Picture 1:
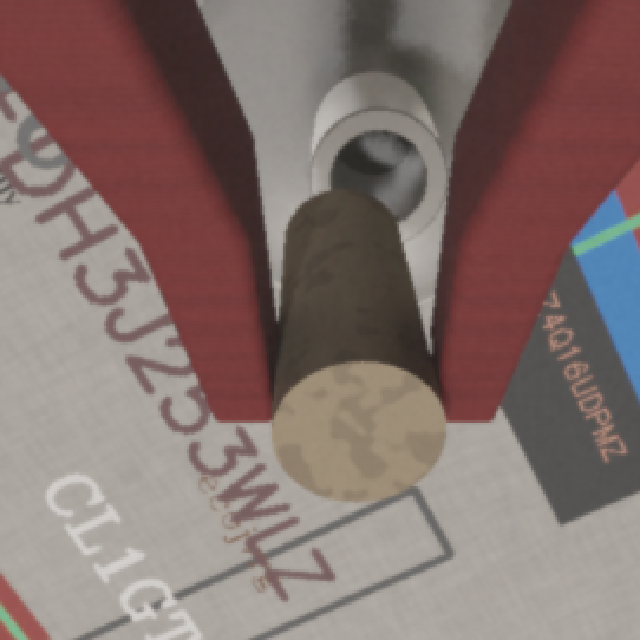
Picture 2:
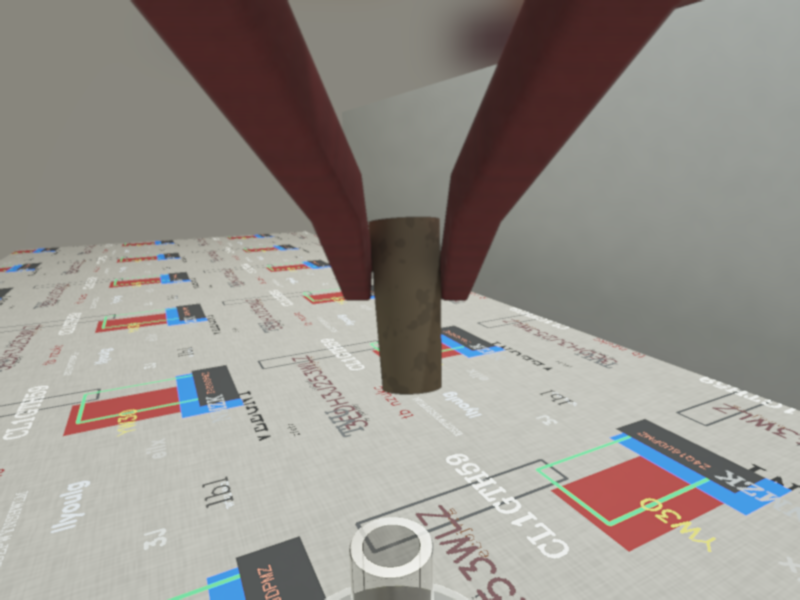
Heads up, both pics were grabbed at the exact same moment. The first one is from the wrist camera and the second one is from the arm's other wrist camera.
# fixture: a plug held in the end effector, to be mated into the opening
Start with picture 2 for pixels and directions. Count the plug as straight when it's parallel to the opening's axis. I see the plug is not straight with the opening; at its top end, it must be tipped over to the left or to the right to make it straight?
It must be tipped to the right.

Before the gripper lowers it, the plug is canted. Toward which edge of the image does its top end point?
Left

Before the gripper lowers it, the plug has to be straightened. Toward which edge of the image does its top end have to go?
Right

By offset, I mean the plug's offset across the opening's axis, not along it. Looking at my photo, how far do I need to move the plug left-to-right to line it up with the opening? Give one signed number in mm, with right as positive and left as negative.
-5 mm

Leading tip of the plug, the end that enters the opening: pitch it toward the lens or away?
Away

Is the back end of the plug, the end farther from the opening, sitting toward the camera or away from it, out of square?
Away from it

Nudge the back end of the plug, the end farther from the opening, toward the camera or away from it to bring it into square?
Toward the camera

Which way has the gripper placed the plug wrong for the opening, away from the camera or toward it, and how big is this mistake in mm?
Toward the camera, 3 mm.

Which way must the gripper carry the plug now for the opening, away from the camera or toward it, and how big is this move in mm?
Away from the camera, 3 mm.

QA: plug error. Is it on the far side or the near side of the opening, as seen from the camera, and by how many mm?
Near side, 3 mm
